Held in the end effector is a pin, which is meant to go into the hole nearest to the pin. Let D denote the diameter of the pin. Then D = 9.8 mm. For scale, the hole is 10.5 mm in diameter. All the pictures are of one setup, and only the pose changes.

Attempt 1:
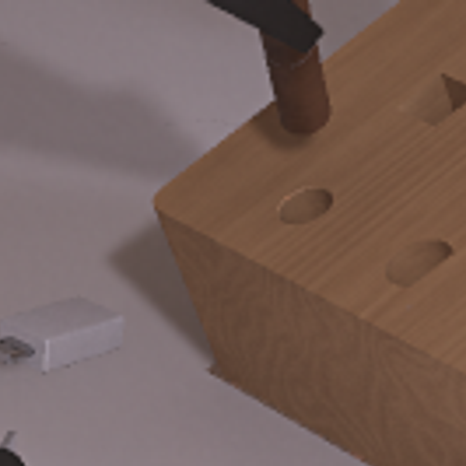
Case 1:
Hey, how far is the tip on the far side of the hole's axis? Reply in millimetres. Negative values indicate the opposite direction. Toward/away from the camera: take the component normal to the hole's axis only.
9
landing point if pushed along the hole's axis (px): (324, 169)
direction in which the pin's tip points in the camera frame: [0.27, 0.39, 0.88]

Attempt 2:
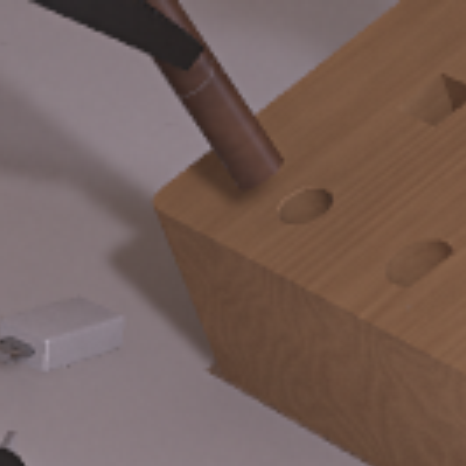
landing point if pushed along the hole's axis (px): (277, 216)
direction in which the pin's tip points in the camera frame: [0.59, 0.71, 0.38]

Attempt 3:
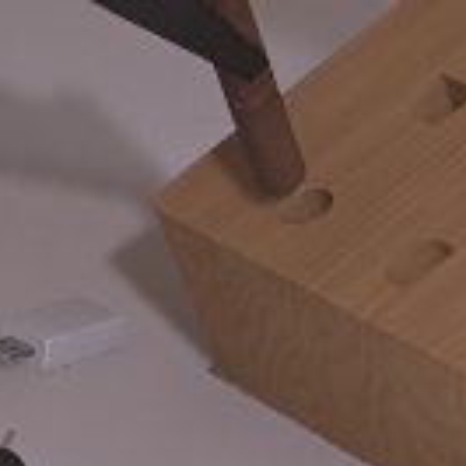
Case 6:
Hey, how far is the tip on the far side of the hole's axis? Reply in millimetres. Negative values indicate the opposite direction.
0
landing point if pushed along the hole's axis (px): (293, 210)
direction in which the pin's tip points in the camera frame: [0.37, 0.61, 0.70]

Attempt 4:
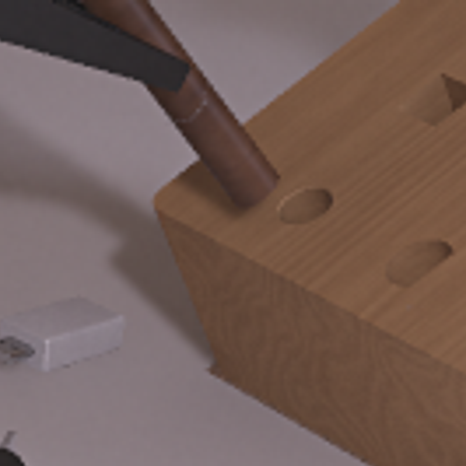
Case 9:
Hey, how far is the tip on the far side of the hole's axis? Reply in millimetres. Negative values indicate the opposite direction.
-1
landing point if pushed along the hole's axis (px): (269, 222)
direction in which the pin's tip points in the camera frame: [0.62, 0.64, 0.45]

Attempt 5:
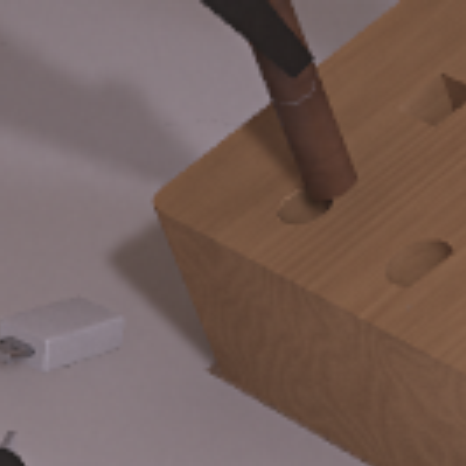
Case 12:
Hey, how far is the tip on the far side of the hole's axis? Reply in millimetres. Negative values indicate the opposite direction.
1
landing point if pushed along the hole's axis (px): (334, 190)
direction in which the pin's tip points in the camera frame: [0.41, 0.69, 0.59]

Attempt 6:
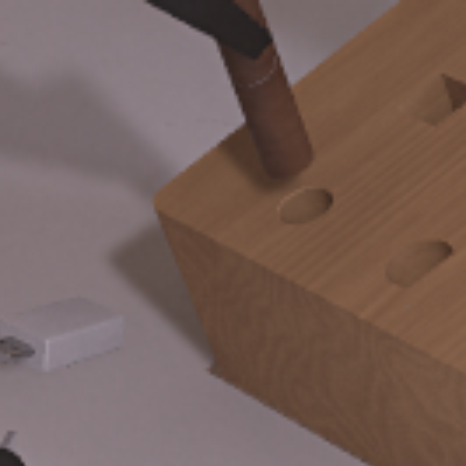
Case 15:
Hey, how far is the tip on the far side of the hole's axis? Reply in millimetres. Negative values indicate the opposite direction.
0
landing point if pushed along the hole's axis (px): (305, 205)
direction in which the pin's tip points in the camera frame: [0.39, 0.64, 0.66]

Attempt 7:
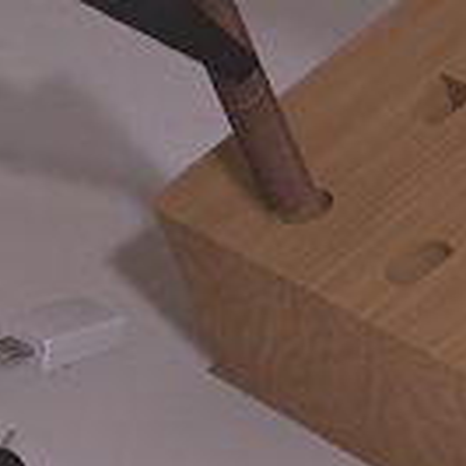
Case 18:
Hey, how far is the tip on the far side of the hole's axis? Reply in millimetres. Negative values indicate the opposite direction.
-1
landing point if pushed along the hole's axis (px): (295, 211)
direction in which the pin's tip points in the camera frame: [0.44, 0.78, 0.45]

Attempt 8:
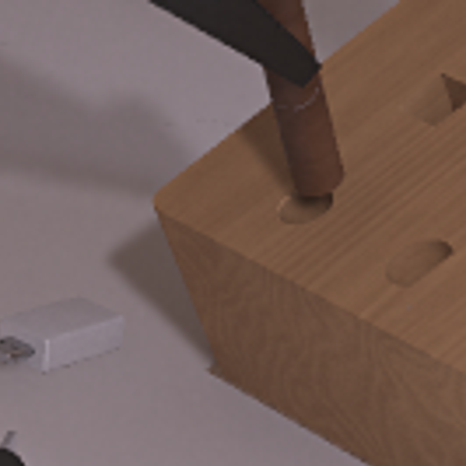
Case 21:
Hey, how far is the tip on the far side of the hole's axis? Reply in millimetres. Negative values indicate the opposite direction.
-1
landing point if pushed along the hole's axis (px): (326, 199)
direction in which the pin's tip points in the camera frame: [0.31, 0.59, 0.74]
